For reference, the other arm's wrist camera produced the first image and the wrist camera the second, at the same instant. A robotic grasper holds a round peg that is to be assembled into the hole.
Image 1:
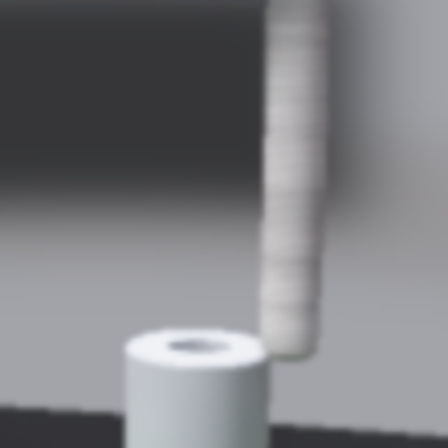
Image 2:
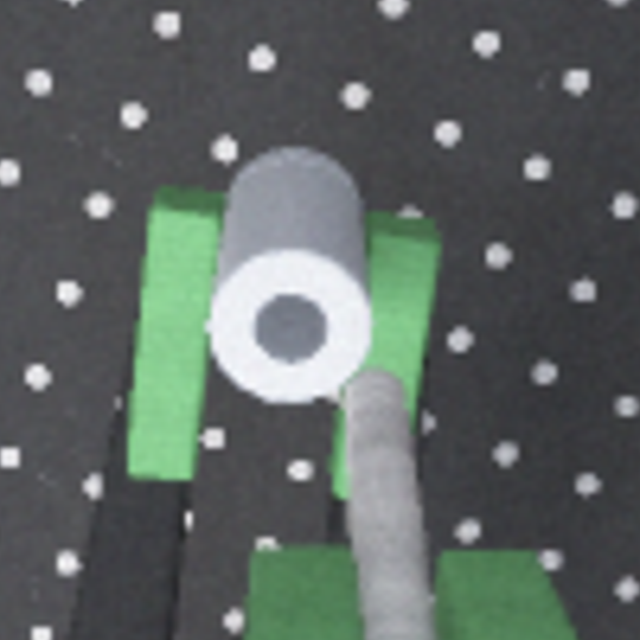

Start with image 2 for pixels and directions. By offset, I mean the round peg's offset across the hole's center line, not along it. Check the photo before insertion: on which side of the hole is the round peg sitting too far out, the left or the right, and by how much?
The right, 8.9 mm
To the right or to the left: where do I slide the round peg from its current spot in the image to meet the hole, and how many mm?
To the left, 8.9 mm
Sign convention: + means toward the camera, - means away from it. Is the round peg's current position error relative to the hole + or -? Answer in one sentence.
The error is -.
